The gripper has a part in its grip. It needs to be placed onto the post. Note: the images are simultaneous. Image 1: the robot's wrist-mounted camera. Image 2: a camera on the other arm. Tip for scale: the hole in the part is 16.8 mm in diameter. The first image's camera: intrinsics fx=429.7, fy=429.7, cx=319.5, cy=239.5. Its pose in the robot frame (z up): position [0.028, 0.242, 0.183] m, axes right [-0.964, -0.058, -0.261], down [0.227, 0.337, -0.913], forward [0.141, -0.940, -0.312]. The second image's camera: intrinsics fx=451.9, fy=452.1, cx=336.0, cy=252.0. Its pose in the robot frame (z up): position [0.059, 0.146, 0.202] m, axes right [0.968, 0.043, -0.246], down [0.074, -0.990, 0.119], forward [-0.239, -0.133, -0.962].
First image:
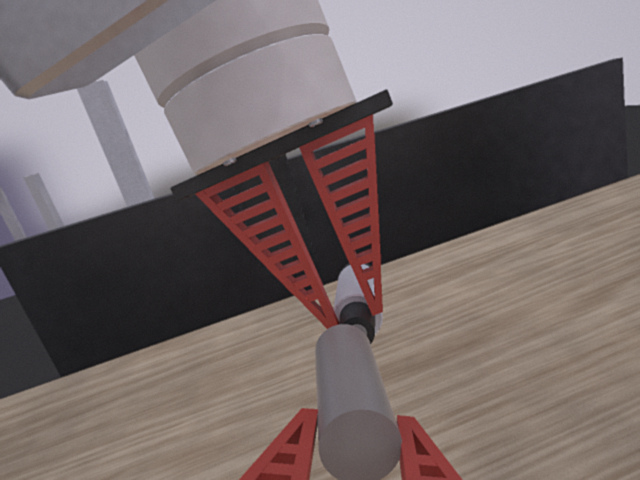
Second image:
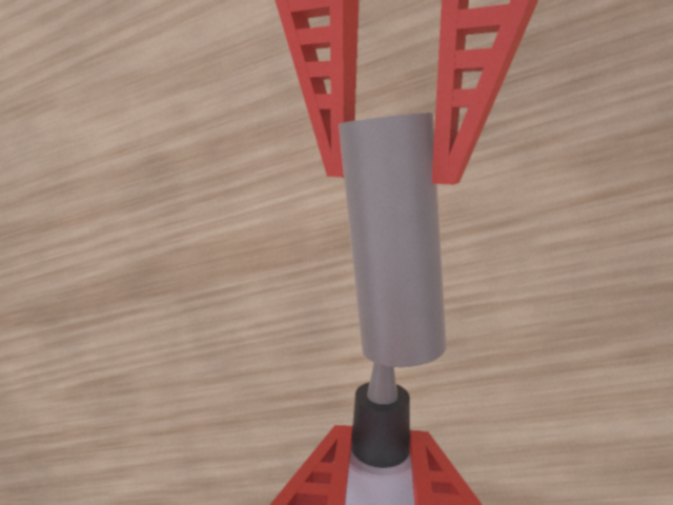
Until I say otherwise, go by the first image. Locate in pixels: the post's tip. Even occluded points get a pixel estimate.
(356, 345)
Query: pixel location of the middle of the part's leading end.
(342, 350)
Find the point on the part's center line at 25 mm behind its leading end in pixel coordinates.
(349, 386)
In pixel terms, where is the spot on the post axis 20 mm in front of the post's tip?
(356, 373)
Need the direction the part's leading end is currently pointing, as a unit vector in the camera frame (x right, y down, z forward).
[-0.03, -0.19, 0.98]
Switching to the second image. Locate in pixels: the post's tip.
(383, 358)
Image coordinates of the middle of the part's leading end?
(403, 347)
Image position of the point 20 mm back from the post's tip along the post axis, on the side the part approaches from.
(386, 281)
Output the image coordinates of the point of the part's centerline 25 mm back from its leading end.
(395, 246)
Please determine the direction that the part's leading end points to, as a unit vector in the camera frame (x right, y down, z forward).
[0.11, 0.97, 0.23]
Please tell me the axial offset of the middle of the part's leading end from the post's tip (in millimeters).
4
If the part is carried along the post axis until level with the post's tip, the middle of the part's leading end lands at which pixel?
(402, 363)
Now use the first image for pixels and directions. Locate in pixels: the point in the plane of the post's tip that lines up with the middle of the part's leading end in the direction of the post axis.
(343, 345)
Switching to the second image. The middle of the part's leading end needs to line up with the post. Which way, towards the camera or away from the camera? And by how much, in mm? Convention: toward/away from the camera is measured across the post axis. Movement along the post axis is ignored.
2 mm away
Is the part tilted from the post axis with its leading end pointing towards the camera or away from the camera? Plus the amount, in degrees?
1 deg towards
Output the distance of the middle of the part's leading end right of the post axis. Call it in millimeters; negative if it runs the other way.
5
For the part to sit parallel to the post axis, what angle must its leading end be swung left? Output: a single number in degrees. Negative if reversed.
7
